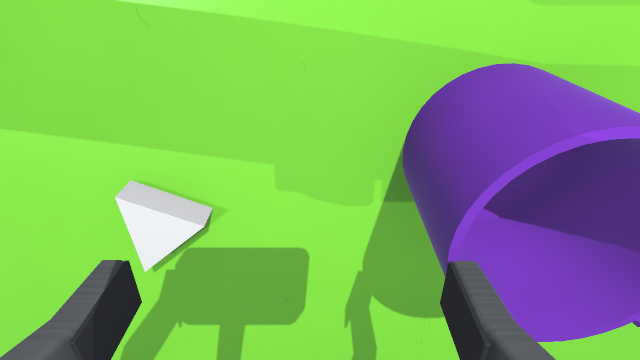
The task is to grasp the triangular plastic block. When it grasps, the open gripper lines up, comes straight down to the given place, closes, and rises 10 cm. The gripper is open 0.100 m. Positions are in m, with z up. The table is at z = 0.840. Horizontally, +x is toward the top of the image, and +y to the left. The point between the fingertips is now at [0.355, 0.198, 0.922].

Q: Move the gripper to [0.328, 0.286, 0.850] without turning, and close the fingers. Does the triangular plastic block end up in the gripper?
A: Yes.

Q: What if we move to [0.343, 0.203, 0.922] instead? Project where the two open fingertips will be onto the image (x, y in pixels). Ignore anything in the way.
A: [131, 307] and [425, 308]

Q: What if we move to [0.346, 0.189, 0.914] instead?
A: [177, 285] and [459, 286]

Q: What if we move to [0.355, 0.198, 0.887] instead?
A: [173, 218] and [419, 219]

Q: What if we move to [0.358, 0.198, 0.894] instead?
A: [165, 225] and [424, 226]
